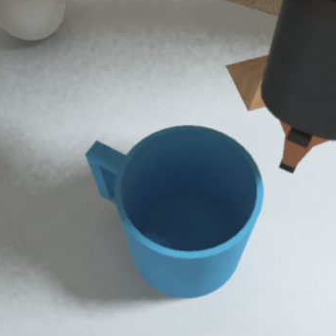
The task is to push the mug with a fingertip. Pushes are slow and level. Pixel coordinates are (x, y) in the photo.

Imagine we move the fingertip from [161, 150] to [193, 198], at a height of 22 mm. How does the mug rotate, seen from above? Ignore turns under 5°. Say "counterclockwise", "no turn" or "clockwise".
clockwise
